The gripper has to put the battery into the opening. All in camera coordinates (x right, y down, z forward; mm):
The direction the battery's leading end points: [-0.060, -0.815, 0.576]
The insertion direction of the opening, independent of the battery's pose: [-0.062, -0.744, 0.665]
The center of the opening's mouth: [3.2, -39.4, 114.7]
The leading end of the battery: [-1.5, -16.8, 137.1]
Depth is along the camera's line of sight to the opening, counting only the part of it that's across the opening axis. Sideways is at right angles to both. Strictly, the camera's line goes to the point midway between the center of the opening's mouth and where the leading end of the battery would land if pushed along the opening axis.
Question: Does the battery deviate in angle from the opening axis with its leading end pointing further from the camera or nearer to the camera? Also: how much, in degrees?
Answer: nearer, 6°

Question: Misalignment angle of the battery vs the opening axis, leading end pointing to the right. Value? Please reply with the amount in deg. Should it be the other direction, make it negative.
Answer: 1

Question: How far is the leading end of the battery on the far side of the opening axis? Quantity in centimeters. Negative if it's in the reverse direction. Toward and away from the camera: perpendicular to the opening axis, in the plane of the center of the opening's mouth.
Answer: 3.11

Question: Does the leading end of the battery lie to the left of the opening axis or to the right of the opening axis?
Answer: left
